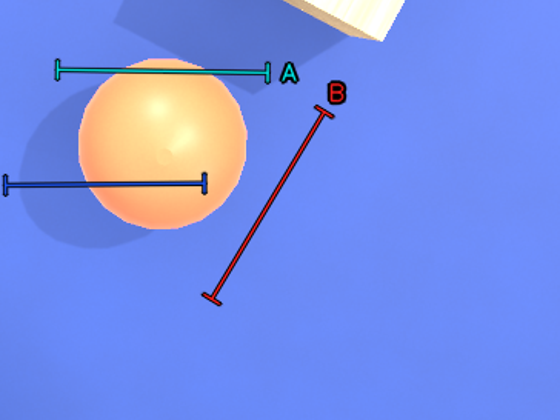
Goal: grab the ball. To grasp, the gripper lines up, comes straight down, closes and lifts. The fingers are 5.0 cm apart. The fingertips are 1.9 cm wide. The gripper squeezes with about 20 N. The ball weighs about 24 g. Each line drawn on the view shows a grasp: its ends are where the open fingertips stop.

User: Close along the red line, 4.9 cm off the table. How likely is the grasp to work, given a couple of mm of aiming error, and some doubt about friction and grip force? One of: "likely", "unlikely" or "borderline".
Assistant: unlikely
